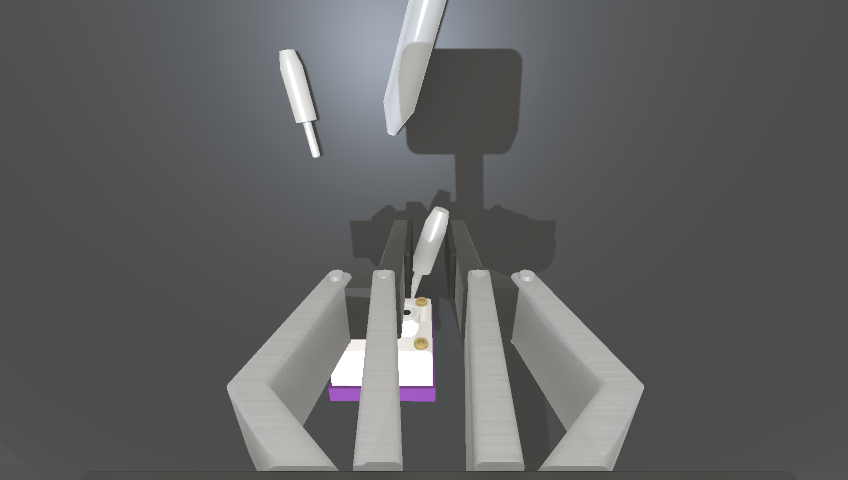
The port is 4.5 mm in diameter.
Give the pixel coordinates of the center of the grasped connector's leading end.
(409,298)

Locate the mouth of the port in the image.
(406,312)

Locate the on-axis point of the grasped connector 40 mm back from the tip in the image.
(435,228)

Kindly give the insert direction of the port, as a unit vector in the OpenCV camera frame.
[0.00, 0.91, 0.42]

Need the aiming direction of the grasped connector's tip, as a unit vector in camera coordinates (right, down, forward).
[-0.31, 0.86, 0.40]

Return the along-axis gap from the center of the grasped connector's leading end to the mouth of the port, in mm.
6.9 mm

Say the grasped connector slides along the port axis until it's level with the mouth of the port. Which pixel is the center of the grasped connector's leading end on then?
(409,310)

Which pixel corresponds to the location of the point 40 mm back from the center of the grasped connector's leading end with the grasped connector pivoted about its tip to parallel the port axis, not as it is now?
(407,224)

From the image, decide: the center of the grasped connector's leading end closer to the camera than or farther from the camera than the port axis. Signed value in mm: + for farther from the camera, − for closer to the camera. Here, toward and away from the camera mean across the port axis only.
1.8

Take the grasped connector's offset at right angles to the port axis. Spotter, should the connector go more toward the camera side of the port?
Yes

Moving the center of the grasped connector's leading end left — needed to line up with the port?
Yes

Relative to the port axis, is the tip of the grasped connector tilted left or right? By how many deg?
Left, 18 degrees
